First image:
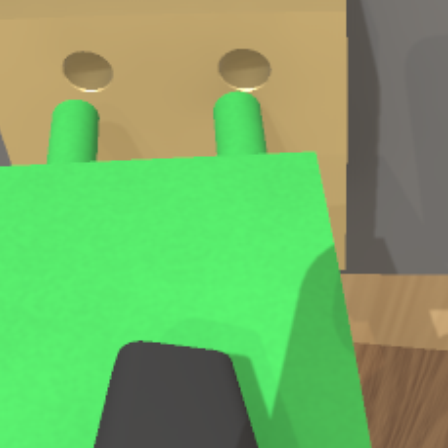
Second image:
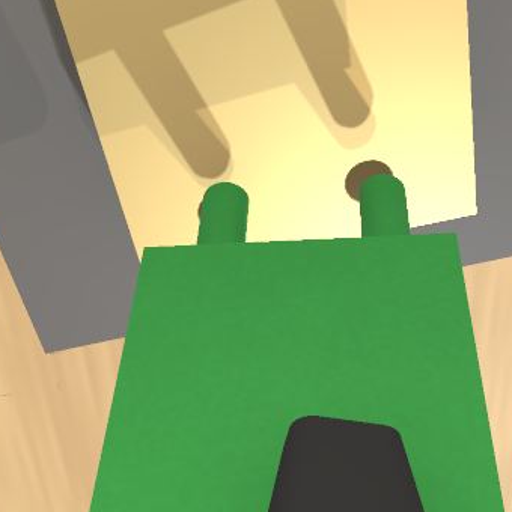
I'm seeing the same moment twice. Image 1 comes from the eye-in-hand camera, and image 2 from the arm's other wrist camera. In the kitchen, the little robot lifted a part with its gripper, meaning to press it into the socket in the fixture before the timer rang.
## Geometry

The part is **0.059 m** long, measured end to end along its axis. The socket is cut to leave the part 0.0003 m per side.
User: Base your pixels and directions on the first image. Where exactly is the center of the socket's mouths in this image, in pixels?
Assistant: (164, 70)
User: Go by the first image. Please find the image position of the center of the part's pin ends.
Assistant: (156, 111)
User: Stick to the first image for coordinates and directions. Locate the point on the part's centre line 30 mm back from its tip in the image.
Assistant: (158, 307)
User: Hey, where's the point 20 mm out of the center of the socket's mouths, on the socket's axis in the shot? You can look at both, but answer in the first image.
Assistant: (138, 196)
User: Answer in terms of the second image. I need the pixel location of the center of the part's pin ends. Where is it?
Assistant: (304, 193)
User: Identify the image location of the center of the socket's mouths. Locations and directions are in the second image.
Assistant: (296, 196)
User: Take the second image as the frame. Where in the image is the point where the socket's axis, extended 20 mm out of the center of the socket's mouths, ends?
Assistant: (320, 294)
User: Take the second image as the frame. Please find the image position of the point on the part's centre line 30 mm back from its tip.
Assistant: (301, 383)
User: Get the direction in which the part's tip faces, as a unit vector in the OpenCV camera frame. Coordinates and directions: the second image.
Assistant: [0.00, -0.67, 0.74]
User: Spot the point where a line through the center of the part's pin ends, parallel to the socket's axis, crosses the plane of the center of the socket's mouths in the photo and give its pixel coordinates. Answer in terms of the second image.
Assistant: (299, 176)
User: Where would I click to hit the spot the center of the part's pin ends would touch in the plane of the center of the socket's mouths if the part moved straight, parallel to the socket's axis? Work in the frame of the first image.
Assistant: (160, 88)
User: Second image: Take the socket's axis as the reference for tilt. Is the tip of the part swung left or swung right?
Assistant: It's swung right.
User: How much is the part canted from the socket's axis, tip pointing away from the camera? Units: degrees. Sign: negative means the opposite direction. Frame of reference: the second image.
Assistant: -4
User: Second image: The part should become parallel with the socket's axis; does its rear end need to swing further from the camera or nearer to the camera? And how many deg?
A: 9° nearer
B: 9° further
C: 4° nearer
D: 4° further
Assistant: C
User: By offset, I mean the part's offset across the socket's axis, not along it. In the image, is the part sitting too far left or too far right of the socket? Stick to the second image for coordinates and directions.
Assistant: Right
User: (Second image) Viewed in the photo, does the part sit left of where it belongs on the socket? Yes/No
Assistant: No
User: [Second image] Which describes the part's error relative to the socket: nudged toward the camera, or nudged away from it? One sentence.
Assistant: It's nudged toward the camera.
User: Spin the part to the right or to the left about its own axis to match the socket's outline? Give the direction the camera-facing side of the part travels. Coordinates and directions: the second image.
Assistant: left
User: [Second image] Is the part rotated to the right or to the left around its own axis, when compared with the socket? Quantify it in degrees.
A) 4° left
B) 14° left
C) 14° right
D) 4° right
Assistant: D
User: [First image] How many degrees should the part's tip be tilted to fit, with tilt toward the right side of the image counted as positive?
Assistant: 8°
